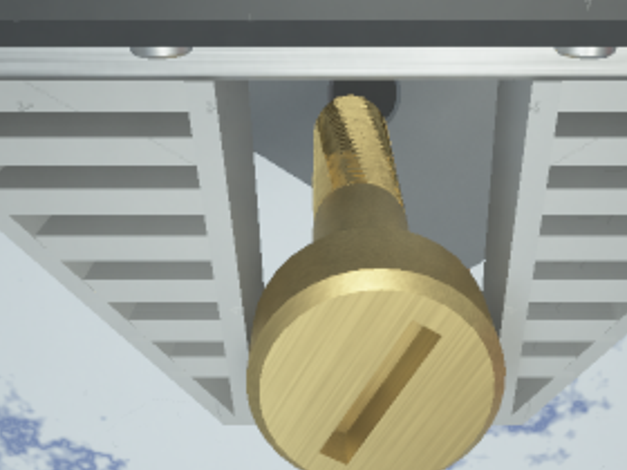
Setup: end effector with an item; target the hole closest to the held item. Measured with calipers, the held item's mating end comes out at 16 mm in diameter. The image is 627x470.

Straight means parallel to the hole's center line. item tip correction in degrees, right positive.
3

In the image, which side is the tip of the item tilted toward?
Left

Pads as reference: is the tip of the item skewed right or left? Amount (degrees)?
left, 3°
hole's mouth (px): (364, 94)
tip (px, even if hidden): (350, 132)
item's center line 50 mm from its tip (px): (359, 221)
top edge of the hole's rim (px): (364, 59)

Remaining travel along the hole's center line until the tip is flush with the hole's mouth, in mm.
Unclear from nearly end-on: probably 17 to 40 mm. A side view would help.
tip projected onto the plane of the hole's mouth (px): (353, 91)
